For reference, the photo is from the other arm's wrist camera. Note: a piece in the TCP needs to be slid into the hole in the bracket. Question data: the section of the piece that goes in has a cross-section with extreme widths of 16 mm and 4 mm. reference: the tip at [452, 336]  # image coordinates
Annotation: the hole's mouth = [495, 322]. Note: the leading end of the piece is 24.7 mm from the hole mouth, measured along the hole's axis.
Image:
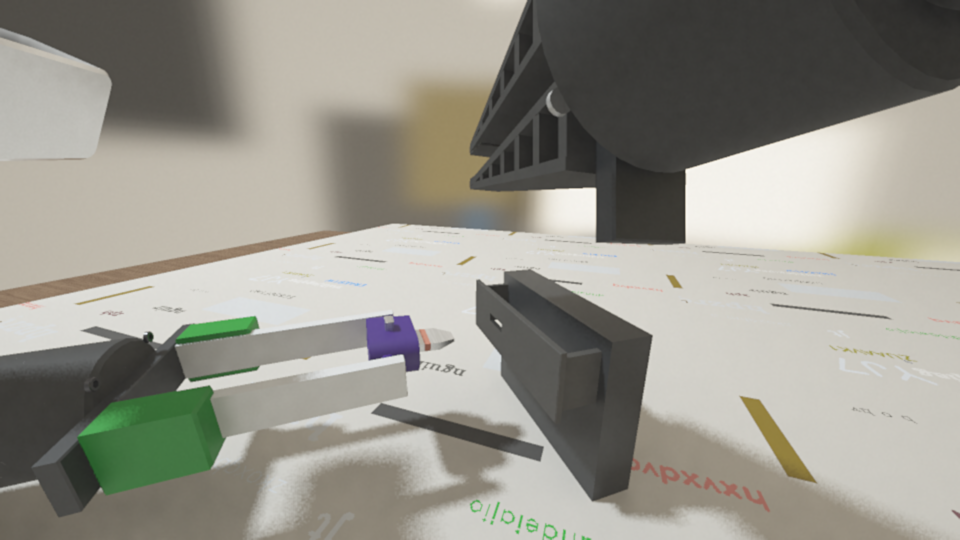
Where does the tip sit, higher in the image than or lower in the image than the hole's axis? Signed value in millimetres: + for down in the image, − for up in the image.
4
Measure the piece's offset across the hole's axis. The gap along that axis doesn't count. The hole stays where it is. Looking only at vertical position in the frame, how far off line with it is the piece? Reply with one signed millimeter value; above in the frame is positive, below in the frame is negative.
-4 mm
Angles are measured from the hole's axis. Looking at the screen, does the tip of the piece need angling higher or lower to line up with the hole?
Higher
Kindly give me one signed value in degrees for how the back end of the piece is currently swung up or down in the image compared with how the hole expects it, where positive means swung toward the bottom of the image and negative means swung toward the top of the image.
-2°
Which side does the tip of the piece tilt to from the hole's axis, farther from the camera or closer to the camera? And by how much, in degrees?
Farther, 2°
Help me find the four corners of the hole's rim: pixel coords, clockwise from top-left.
[490, 312], [501, 324], [501, 332], [490, 320]
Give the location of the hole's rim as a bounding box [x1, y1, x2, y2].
[490, 312, 501, 332]
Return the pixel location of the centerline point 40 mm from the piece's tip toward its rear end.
[372, 345]
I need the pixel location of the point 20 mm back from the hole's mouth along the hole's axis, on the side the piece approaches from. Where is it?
[460, 327]
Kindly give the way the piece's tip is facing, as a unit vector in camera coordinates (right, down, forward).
[0.94, -0.04, 0.34]
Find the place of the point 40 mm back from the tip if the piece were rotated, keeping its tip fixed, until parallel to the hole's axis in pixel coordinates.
[372, 348]
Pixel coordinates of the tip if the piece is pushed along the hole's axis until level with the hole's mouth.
[496, 330]
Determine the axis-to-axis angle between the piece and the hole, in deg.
3°
